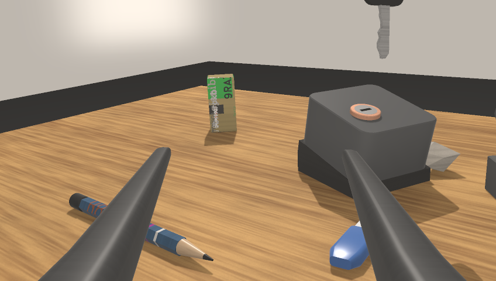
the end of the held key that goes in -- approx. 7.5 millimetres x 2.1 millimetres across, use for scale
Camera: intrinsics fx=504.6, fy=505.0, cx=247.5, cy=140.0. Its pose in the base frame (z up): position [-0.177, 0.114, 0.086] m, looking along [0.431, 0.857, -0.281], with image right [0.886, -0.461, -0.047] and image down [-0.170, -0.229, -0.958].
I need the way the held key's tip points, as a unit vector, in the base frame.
[-0.11, -0.14, -0.98]

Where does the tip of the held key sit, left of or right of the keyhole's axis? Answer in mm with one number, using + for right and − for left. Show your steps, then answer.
Tip at (382, 58), keyhole at (365, 109)
Gap along the axis ≈ 31.3 mm
Pushed straight in, it lands at (373, 108)
Its miss has a component of 7.2 px right
Scale that way ≈ 1.72 px/mm
Offset = 7.2 / 1.72 = 4.2 mm
So: 4.2

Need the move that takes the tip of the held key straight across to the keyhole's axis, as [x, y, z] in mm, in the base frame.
[-5.1, 0.7, 0.2]

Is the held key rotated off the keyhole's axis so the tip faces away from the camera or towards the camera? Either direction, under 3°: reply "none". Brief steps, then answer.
If it were straight, the held key would be seen about 73° from end-on
It's seen about 92° from end-on
Its rear end leans 92 - 73 = 19° away from the camera, so its tip points towards the camera
So: towards

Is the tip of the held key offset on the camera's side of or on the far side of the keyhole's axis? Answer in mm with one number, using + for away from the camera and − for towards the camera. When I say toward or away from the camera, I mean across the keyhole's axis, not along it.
3.0

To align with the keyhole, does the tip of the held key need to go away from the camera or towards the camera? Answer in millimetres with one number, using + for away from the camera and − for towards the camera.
-3.0
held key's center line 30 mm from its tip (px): (383, 4)
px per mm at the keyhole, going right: 1.7
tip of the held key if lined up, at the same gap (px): (374, 59)
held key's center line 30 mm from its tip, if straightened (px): (392, 5)
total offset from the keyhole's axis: 5.2 mm
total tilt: 21°
